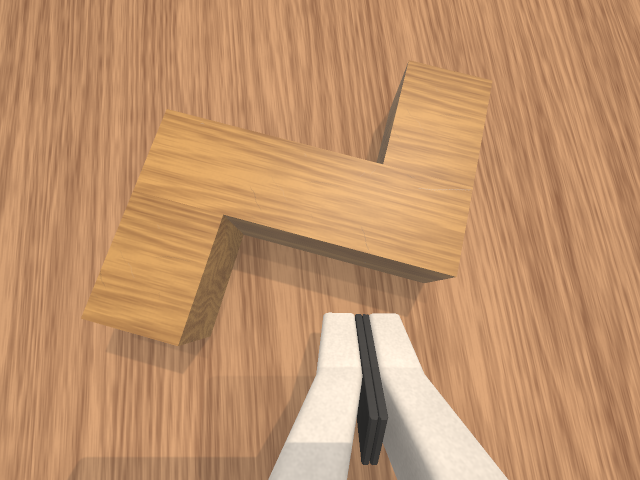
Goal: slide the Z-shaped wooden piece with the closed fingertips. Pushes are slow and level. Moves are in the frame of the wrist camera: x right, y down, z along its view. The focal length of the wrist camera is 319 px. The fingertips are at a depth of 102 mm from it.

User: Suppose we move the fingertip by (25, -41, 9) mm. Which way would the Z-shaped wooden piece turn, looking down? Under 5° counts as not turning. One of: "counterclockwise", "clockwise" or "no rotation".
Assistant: counterclockwise
